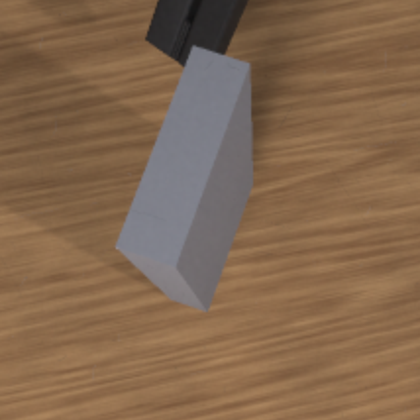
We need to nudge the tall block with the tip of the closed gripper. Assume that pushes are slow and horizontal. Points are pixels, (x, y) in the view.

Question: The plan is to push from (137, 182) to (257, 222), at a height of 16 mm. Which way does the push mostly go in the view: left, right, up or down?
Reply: right

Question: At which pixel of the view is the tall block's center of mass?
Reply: (202, 207)

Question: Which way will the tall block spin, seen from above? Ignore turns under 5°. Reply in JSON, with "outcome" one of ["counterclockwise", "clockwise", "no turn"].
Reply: {"outcome": "clockwise"}
